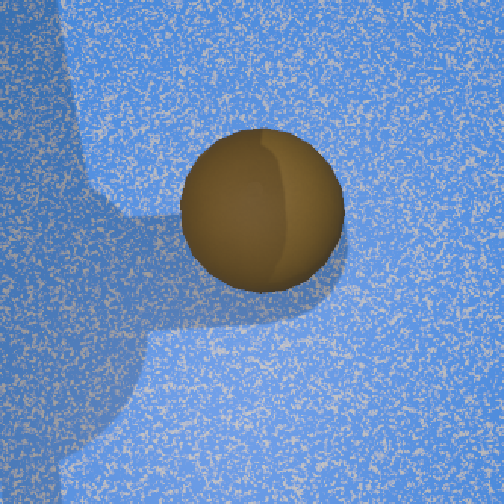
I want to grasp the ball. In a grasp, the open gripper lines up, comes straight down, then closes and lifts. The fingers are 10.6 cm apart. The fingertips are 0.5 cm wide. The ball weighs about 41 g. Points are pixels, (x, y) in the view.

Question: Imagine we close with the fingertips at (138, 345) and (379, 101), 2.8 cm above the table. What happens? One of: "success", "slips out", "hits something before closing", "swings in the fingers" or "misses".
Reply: success
